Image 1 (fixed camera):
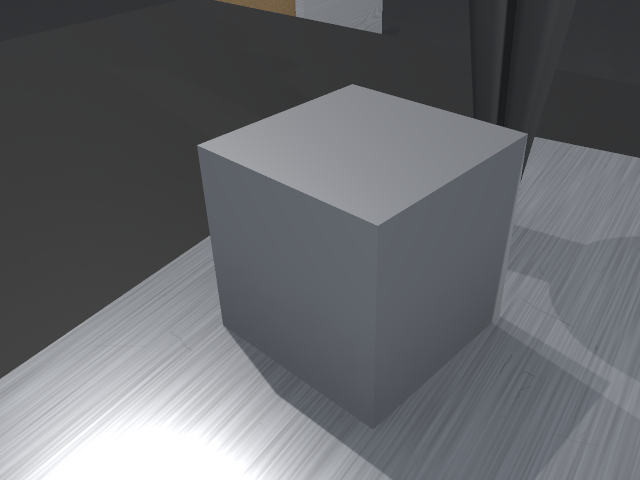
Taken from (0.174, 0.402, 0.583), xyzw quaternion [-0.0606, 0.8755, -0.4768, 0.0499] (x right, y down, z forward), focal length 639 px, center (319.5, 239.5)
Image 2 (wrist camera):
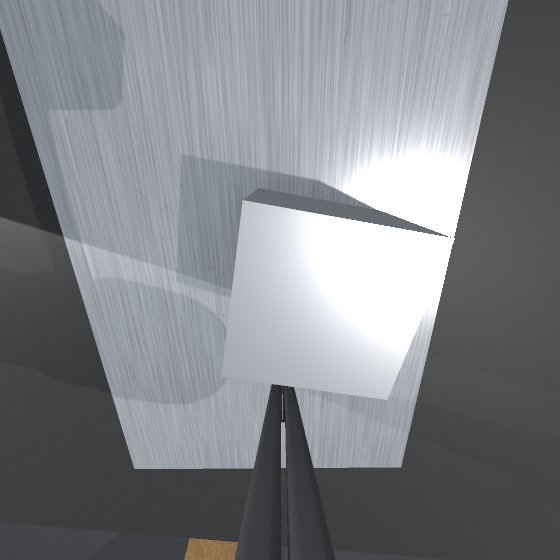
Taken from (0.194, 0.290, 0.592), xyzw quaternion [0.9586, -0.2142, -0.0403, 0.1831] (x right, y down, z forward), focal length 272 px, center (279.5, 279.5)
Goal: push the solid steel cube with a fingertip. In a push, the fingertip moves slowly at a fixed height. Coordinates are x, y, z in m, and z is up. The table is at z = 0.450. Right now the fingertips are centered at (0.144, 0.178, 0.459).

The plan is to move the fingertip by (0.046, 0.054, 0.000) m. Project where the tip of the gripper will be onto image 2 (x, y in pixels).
(318, 282)

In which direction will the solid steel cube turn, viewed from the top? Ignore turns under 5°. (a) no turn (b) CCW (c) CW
b
